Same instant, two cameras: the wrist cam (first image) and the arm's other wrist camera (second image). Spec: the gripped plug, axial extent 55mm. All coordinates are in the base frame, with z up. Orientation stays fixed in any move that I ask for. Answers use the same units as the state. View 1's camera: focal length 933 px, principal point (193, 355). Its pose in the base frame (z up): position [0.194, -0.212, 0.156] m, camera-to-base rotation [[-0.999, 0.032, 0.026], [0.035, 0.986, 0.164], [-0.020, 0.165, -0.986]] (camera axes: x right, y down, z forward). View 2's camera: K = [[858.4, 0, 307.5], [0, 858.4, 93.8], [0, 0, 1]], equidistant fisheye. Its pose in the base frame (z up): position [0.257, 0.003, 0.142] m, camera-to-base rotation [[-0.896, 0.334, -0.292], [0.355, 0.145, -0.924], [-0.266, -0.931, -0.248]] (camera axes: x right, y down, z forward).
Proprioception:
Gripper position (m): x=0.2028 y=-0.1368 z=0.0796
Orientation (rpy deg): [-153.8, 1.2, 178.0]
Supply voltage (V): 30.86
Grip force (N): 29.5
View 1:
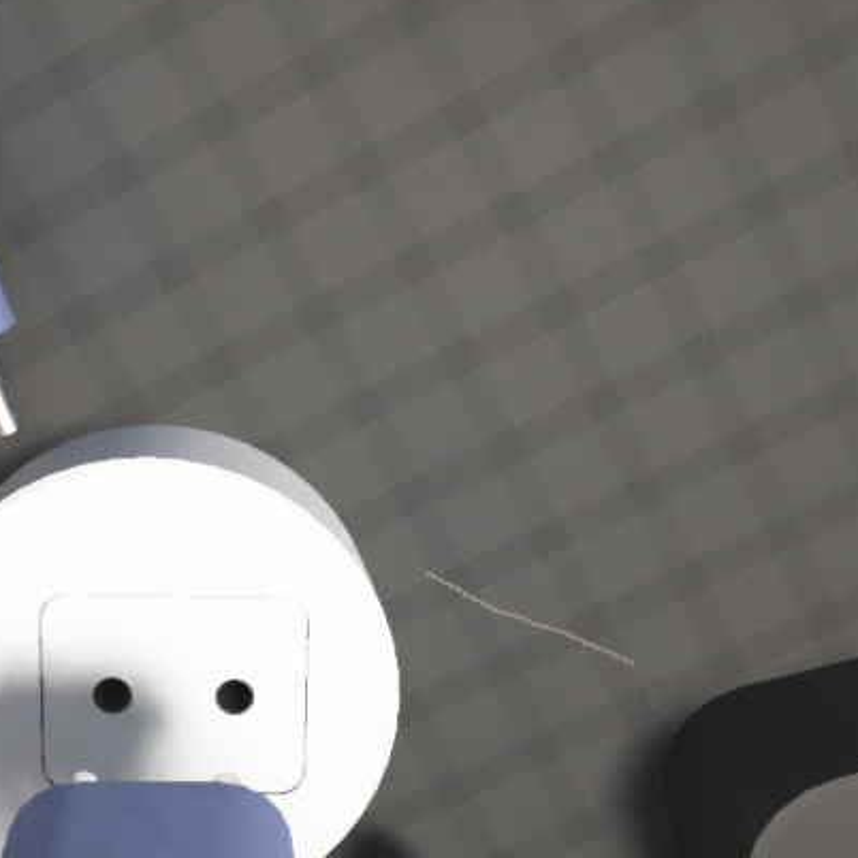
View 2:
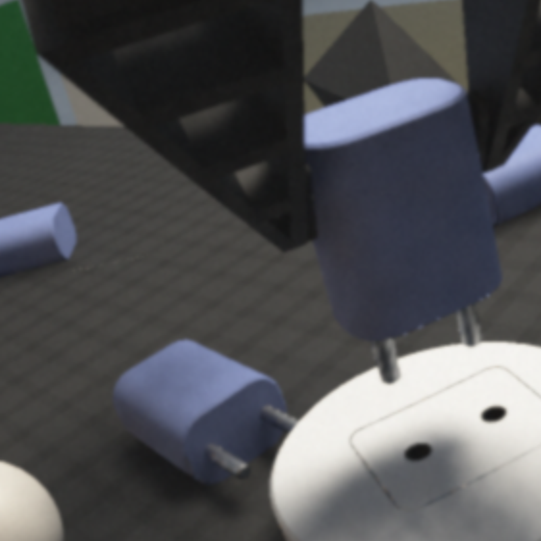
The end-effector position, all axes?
x=0.2028 y=-0.1368 z=0.0796

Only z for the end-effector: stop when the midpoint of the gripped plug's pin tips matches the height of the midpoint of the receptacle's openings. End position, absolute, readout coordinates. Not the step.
x=0.2028 y=-0.1368 z=0.0586

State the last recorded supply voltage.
30.86 V
